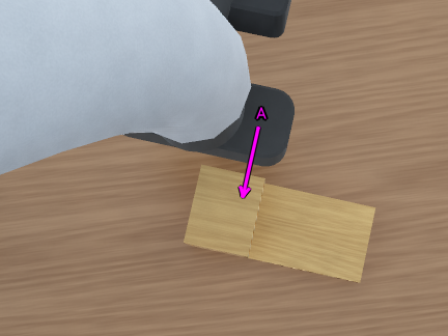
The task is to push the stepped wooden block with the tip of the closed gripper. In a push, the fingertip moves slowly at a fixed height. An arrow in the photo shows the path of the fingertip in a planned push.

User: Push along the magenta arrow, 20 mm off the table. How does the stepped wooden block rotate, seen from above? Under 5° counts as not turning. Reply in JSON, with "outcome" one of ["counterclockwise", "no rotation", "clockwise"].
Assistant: {"outcome": "counterclockwise"}
